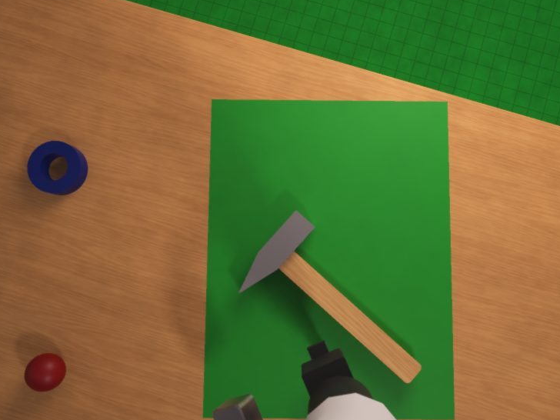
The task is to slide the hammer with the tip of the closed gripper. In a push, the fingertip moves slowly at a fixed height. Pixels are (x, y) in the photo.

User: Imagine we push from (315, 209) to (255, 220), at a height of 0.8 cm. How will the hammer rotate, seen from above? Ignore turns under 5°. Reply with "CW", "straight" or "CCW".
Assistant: CCW
